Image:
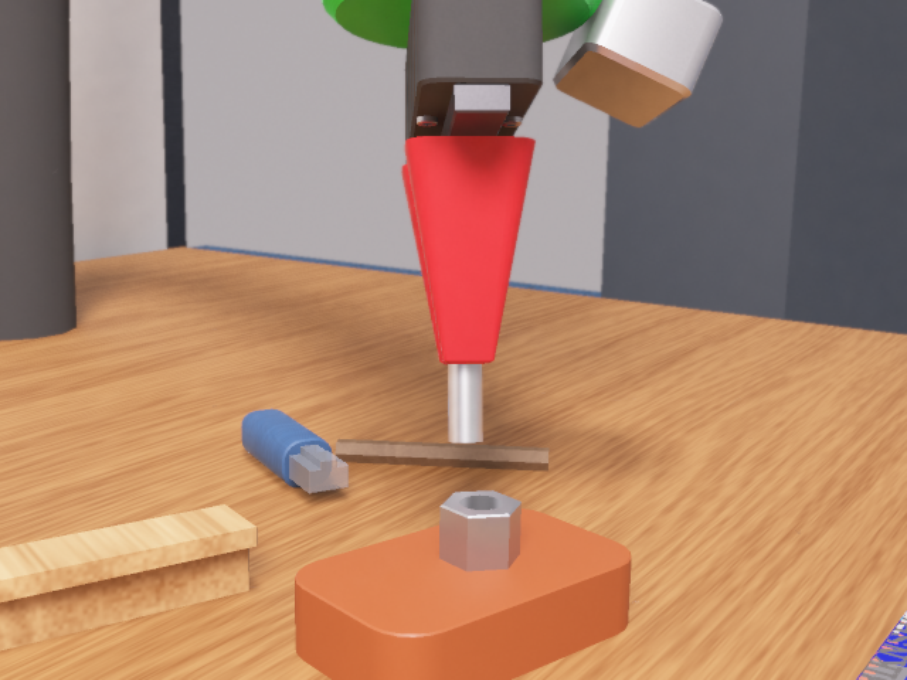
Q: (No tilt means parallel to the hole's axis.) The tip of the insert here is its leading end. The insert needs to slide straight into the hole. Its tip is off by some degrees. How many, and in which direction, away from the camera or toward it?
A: 13.9 degrees, toward the camera.
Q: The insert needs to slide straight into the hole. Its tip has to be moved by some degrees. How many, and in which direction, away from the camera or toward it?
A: 13.9 degrees, away from the camera.
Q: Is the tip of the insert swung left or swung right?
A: It's swung right.
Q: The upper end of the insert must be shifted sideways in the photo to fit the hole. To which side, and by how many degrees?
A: Right, 2.0°
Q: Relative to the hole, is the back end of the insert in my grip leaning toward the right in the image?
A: No
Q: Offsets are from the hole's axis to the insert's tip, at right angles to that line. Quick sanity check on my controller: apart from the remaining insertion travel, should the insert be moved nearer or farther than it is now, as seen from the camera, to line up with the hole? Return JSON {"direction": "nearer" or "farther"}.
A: {"direction": "nearer"}
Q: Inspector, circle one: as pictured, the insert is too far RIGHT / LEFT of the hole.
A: Left
